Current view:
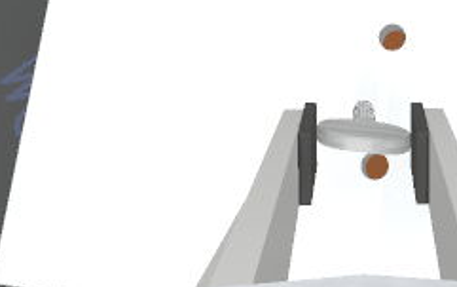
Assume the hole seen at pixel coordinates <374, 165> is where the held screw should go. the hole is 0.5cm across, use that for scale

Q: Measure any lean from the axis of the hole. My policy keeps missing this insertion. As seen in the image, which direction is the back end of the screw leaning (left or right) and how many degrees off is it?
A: Right, 7 degrees

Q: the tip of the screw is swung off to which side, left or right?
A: left

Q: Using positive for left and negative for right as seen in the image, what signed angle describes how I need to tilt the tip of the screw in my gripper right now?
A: -7°

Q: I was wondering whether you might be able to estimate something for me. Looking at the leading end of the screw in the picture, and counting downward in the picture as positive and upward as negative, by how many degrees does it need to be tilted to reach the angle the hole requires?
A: +20°

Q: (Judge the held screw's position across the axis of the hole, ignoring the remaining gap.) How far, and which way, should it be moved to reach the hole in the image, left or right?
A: 1.9 mm right

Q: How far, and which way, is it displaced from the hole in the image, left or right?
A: 1.9 mm left

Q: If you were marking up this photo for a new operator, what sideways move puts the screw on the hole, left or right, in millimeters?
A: Right, 1.9 mm

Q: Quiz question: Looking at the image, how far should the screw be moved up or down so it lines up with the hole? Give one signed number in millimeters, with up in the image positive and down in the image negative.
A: -9.7 mm

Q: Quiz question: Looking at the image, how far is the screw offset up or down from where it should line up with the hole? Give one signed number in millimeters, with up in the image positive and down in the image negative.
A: +9.7 mm

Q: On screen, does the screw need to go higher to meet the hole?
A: No
